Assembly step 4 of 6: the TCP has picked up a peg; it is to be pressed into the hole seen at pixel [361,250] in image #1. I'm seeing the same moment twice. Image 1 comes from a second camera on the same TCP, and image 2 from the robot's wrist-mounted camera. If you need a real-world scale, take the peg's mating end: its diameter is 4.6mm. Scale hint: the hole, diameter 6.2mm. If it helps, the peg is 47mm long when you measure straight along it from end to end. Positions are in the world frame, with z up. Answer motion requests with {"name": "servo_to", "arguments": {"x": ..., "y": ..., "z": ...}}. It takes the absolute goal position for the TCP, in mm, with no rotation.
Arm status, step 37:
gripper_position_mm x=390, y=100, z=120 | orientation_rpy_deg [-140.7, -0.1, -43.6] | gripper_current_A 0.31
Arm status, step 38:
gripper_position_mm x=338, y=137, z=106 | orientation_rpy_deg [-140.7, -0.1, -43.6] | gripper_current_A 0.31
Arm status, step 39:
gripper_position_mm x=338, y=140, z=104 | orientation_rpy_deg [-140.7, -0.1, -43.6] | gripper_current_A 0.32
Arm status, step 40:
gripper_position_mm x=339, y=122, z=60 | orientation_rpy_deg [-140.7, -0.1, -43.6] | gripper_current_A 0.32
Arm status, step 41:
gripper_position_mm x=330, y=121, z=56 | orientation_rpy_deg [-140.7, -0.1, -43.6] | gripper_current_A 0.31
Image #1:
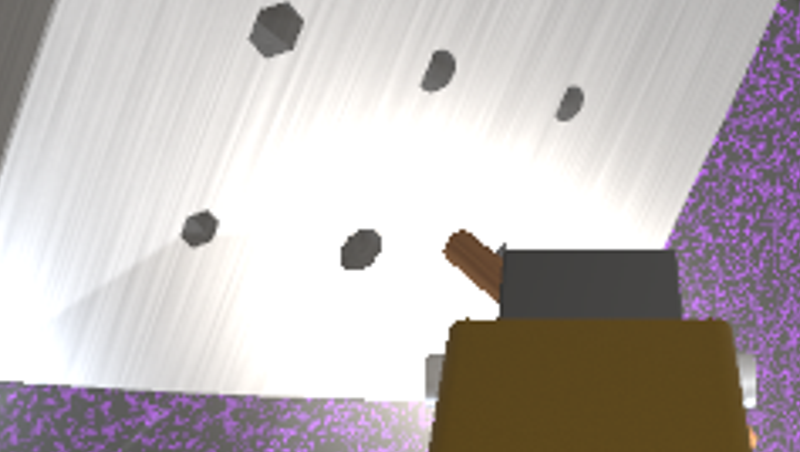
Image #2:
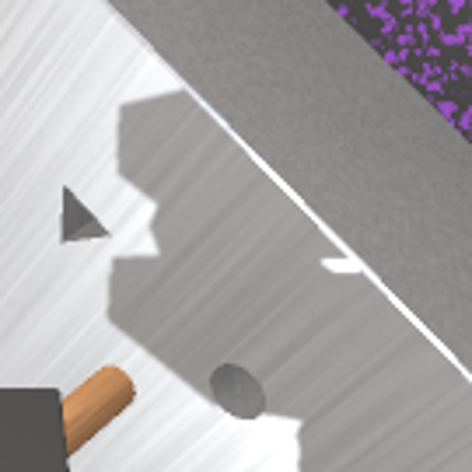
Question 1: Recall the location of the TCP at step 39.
x=338, y=140, z=104
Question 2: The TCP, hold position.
{"name": "servo_to", "arguments": {"x": 330, "y": 121, "z": 56}}
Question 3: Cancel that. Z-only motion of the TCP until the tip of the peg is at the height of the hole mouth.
{"name": "servo_to", "arguments": {"x": 330, "y": 121, "z": 49}}
